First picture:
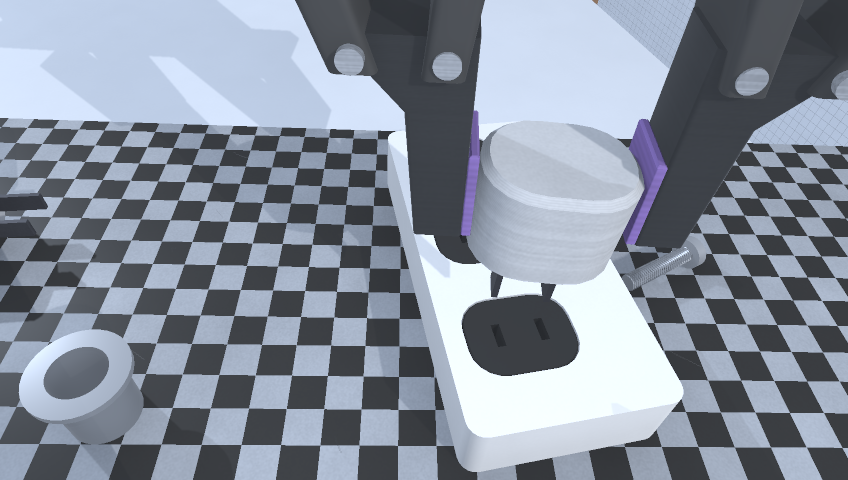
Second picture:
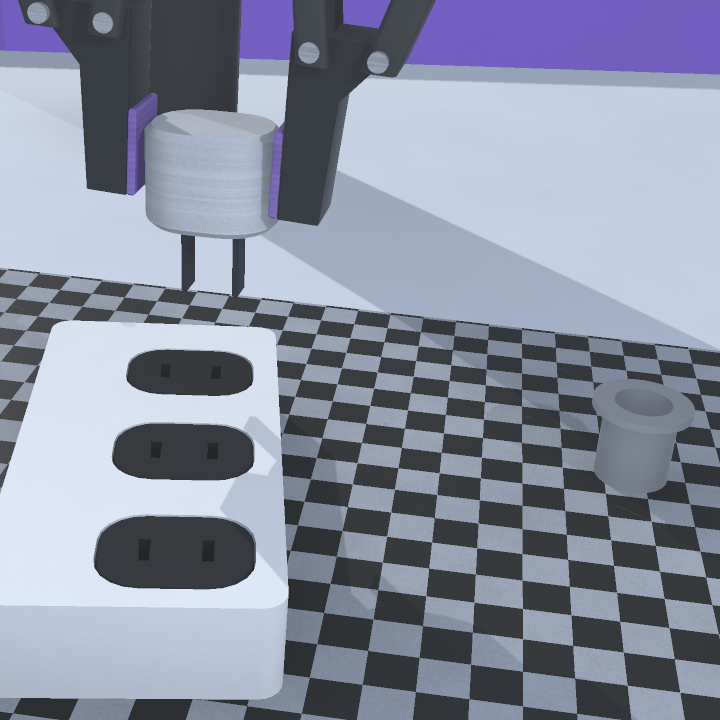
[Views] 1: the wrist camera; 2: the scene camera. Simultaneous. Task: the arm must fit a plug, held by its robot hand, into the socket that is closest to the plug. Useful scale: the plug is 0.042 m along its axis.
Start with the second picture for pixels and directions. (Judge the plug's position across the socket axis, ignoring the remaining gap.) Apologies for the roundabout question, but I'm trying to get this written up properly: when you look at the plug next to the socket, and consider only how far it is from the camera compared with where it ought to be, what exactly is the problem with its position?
It's too far from the camera
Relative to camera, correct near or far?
Near
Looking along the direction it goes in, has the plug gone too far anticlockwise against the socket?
No
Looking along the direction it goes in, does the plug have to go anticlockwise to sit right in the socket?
Yes
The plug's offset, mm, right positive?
5.1 mm
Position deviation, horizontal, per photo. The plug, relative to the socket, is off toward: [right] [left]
Right
